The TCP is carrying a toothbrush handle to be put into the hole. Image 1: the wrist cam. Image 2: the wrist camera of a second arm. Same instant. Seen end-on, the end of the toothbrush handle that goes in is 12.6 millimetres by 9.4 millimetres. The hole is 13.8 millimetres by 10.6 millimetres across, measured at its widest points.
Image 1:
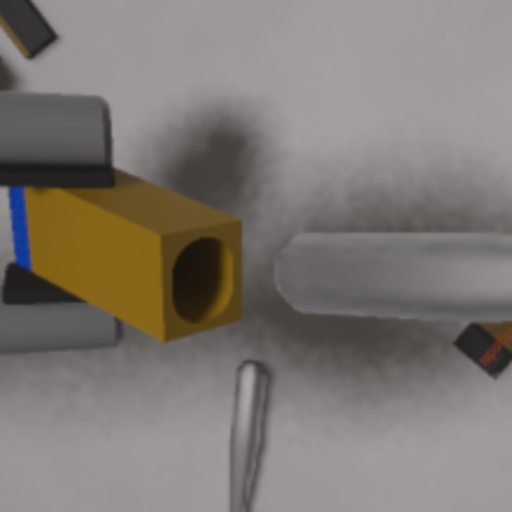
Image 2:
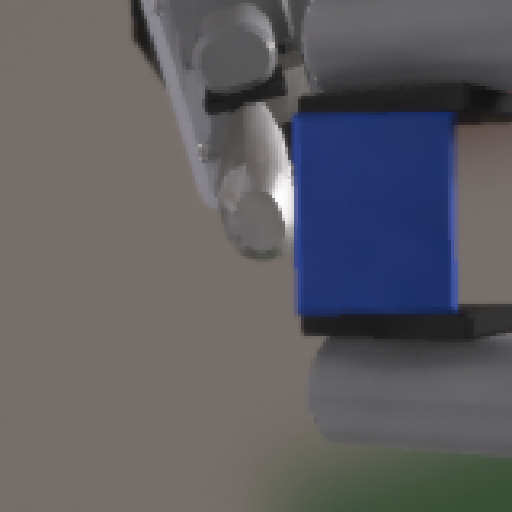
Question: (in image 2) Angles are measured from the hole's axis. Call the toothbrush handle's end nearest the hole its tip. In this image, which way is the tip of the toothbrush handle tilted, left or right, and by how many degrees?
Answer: Right, 4.3 degrees
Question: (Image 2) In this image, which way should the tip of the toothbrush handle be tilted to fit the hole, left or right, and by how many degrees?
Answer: Left, 4.3 degrees
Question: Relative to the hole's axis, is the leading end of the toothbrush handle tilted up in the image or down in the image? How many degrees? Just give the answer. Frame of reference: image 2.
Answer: down, 15.7°
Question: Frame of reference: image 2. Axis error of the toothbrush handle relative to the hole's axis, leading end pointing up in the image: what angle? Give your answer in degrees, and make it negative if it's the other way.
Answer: -15.7
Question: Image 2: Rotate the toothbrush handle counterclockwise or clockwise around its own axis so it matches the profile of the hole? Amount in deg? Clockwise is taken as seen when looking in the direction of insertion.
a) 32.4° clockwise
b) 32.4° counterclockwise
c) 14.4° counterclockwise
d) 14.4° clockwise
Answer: c
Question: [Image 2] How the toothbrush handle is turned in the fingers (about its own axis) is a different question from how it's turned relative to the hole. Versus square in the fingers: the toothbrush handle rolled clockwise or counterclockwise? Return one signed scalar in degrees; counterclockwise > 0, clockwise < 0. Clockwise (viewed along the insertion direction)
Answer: 0.0
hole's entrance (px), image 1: (203, 280)
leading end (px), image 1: (288, 272)
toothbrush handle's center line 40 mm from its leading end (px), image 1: (494, 277)
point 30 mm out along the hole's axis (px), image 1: (343, 347)
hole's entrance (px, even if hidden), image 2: (363, 218)
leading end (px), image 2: (259, 221)
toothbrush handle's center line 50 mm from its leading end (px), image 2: (253, 138)
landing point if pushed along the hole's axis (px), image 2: (257, 220)
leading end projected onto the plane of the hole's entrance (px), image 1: (270, 264)
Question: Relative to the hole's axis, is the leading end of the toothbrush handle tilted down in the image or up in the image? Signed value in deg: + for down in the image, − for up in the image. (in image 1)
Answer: +15.5
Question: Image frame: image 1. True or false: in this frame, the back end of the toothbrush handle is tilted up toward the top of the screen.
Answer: True
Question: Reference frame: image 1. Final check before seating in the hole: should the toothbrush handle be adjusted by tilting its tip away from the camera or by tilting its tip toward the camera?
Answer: It should be adjusted by tilting its tip 5.1° toward the camera.
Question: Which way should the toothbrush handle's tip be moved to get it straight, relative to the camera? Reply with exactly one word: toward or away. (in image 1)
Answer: toward
